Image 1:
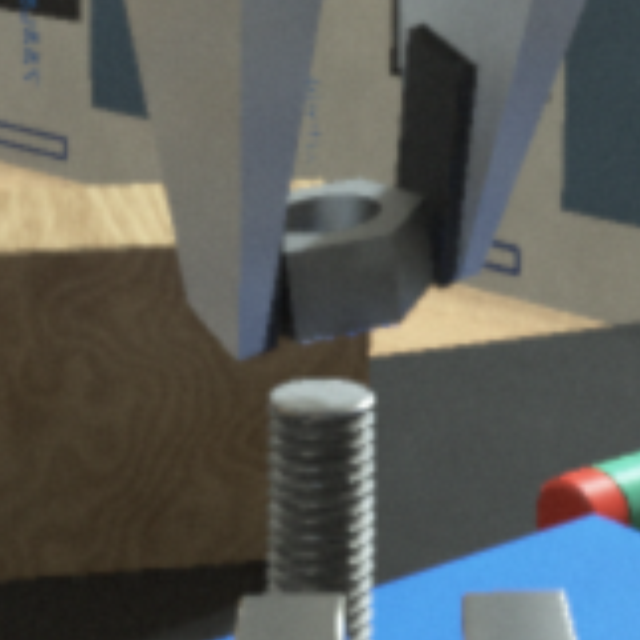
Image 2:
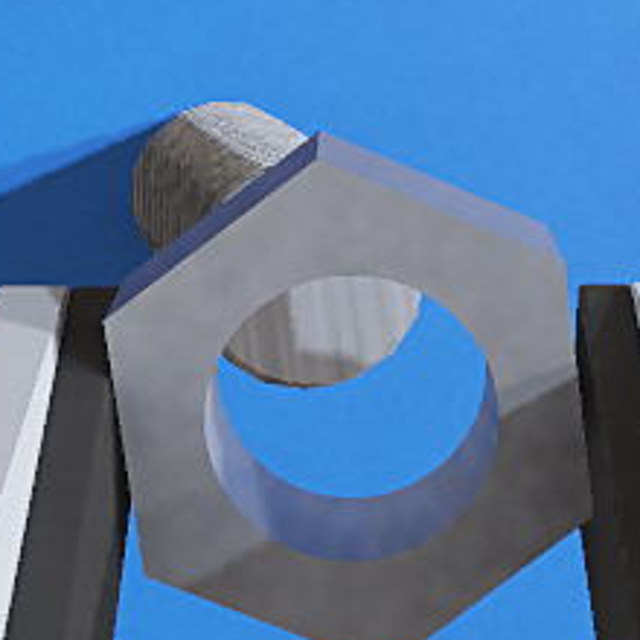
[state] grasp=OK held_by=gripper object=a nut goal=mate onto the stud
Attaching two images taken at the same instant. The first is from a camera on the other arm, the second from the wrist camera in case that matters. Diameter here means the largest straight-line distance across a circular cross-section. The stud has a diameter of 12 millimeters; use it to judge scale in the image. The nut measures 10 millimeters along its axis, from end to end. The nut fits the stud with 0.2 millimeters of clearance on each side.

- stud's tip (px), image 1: (321, 394)
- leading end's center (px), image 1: (335, 302)
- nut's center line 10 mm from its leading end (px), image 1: (324, 215)
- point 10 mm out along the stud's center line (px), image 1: (321, 307)
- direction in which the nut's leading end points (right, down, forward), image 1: [0.11, 0.95, 0.29]
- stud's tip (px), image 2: (310, 276)
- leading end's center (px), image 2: (352, 368)
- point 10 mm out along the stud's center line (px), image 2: (343, 308)
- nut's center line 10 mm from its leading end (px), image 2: (352, 419)
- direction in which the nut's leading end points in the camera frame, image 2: [-0.07, -0.21, 0.97]
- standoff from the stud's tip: 11.1 mm
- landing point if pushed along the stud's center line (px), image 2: (314, 328)
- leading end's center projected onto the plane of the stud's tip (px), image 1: (335, 401)
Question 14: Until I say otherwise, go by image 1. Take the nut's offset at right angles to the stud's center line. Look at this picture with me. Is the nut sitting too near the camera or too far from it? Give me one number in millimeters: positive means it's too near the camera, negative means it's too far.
+2.2 mm
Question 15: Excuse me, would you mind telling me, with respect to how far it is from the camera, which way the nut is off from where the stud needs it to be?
Too near the camera
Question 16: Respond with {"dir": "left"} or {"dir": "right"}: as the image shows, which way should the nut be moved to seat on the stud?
{"dir": "left"}
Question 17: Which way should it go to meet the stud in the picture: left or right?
Left
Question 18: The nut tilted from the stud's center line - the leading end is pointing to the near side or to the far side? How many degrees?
far side, 6.5°
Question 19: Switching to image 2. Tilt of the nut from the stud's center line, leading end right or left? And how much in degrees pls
right, 9.7°
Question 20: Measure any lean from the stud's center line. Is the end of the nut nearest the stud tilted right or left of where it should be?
right
